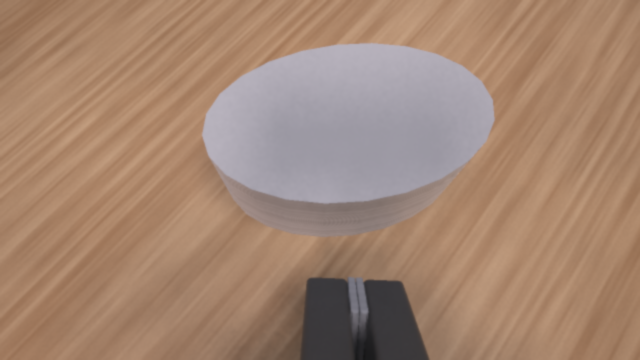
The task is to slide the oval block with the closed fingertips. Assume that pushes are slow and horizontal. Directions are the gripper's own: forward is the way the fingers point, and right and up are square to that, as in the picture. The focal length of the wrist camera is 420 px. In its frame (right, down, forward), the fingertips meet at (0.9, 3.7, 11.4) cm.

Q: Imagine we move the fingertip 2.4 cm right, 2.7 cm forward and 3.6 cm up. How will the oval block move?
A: It slides, and turns counterclockwise by about 25° (seen from above).

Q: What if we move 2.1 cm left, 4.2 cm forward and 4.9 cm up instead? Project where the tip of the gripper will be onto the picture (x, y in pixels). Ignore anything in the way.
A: (290, 114)

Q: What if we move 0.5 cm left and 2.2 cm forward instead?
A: (334, 274)

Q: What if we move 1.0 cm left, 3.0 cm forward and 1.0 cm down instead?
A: (317, 290)

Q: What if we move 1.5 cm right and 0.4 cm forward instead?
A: (406, 308)

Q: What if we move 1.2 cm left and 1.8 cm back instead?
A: (304, 358)

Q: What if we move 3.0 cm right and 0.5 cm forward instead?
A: (458, 310)
